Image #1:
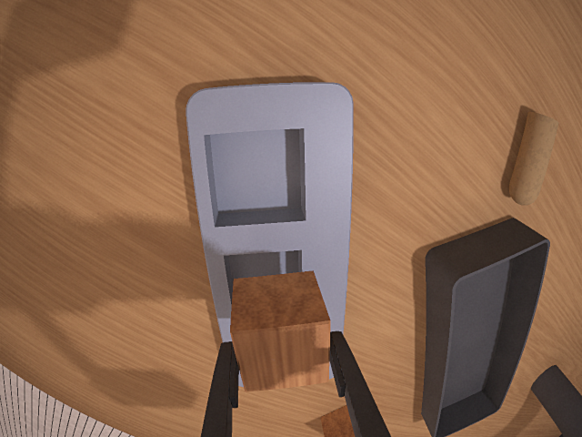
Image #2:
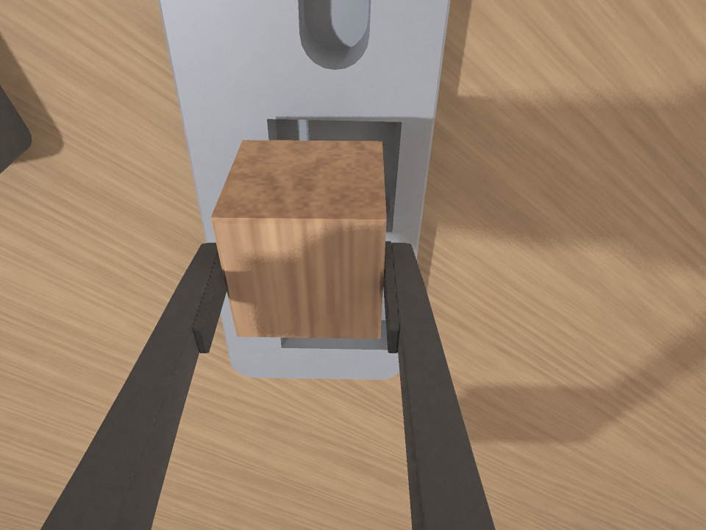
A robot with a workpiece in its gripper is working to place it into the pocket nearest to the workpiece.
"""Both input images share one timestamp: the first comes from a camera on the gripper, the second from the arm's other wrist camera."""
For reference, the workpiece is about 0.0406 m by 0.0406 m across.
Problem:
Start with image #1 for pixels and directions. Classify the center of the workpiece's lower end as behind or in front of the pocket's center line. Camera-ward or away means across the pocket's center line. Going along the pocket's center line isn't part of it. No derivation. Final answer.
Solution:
Behind
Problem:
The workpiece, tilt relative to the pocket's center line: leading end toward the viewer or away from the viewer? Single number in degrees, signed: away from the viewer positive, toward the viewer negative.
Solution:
+0.8
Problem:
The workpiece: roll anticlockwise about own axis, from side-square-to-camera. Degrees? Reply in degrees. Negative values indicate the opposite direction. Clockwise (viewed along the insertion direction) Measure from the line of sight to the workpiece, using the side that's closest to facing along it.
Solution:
-1.1
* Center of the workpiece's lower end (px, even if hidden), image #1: [276, 305]
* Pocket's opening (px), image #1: [265, 285]
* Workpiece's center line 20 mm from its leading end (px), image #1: [279, 330]
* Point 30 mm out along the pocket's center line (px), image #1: [267, 319]
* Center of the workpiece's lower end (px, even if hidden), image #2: [315, 198]
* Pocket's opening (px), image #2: [334, 180]
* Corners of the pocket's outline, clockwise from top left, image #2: [266, 118], [401, 122], [392, 232], [276, 229]
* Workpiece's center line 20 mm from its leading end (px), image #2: [310, 236]
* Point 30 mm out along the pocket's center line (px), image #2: [331, 230]
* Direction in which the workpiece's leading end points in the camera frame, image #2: [0.02, -0.64, 0.77]
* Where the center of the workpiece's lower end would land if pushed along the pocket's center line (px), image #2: [318, 173]
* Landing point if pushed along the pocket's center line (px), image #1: [274, 288]
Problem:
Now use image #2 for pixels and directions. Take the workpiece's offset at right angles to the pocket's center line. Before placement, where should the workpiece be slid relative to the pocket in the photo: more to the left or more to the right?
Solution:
It should be slid more to the right.
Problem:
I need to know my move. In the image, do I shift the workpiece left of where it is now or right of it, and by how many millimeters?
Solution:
Right of it, 5.6 mm
